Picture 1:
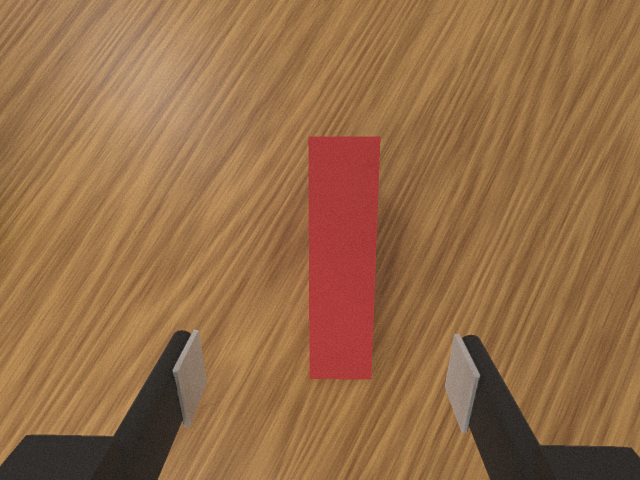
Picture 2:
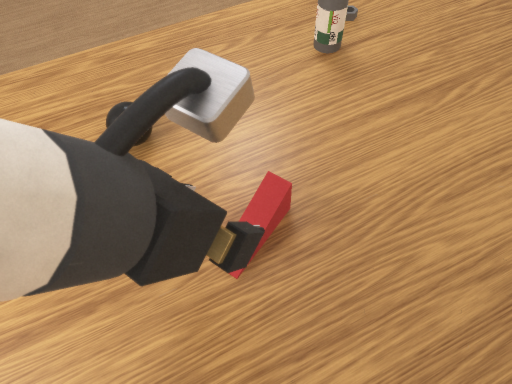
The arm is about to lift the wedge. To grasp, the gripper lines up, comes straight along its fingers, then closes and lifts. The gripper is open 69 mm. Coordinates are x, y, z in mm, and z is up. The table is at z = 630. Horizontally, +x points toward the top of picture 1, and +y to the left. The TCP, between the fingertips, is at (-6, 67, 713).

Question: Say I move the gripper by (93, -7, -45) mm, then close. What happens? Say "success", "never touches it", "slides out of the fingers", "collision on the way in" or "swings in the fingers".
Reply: success

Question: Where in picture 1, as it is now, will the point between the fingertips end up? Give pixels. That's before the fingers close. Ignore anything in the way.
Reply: (341, 129)
